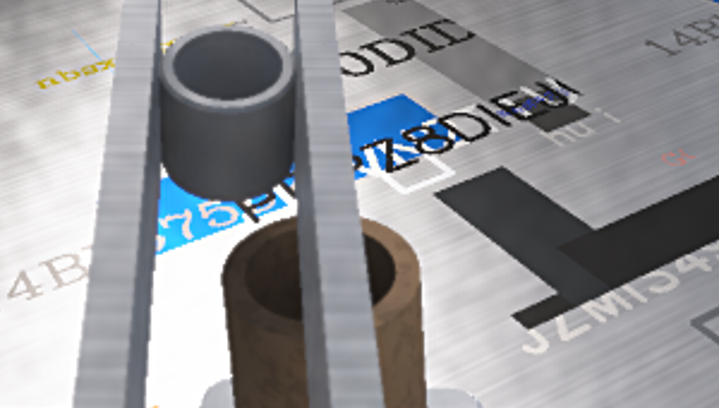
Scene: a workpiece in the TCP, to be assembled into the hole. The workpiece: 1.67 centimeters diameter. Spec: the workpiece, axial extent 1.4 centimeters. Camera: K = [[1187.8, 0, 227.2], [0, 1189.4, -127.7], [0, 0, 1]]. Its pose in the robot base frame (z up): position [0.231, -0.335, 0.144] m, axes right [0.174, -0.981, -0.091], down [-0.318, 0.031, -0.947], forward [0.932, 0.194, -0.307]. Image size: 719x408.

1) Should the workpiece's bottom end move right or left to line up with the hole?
right
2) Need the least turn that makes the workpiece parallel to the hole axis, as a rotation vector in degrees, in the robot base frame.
[-7, 11, 0]
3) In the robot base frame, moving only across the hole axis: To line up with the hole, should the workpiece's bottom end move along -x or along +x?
-x
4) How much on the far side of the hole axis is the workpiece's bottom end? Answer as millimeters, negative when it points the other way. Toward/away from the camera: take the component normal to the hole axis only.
13.7
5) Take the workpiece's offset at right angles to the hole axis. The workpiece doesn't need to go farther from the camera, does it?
No, it doesn't.
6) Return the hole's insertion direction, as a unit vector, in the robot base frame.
[0.00, 0.00, -1.00]
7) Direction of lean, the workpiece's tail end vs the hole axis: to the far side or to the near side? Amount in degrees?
12 deg to the near side
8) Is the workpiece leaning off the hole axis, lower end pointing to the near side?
no
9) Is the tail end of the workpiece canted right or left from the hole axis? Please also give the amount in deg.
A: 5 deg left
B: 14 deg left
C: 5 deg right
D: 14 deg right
C
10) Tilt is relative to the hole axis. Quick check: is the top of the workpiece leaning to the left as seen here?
No.
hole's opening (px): (319, 270)
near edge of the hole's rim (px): (327, 321)
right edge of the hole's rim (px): (395, 264)
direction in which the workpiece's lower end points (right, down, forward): [0.00, 0.87, 0.50]
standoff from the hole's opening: 8.3 mm
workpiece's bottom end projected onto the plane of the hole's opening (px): (233, 210)
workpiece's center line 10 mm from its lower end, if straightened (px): (220, 83)
